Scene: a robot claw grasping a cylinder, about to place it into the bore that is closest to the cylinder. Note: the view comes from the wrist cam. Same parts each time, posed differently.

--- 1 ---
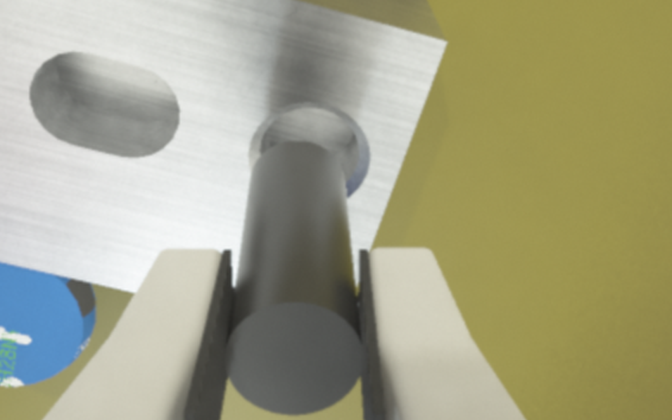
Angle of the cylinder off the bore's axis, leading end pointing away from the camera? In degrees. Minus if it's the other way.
2

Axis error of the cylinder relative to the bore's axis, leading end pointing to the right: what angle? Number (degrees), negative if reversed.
-1

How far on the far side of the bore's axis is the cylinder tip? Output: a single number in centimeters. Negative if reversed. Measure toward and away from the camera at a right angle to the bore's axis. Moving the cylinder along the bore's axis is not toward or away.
0.1

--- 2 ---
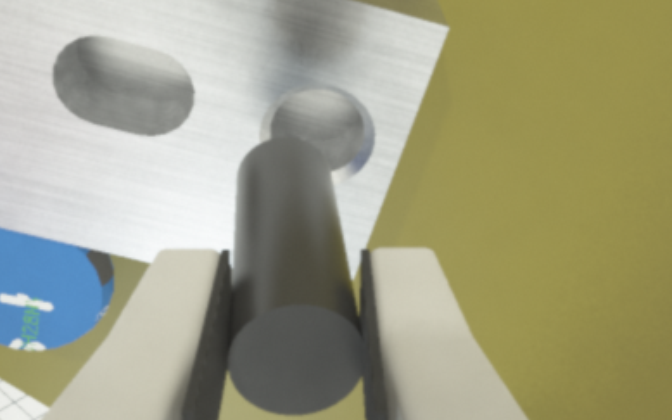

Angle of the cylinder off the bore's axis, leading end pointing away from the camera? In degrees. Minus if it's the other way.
3

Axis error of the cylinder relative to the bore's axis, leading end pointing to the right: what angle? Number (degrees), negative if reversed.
-4
